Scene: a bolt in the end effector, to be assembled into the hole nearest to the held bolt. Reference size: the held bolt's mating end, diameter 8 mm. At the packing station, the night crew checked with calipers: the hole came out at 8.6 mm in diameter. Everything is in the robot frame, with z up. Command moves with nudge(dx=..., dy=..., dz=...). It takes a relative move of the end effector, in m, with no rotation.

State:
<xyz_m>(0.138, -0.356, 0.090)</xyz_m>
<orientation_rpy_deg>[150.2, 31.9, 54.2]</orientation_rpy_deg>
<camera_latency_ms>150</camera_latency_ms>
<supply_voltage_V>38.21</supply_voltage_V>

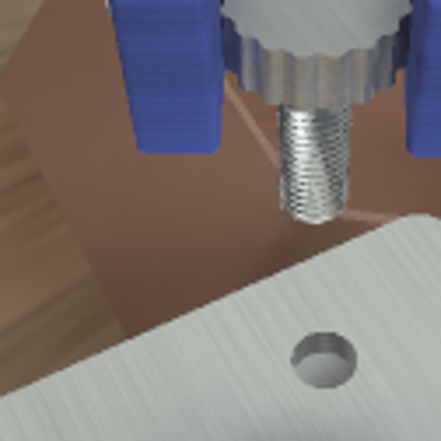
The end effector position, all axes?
(0.138, -0.356, 0.090)
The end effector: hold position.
nudge(dx=0.000, dy=0.000, dz=0.000)
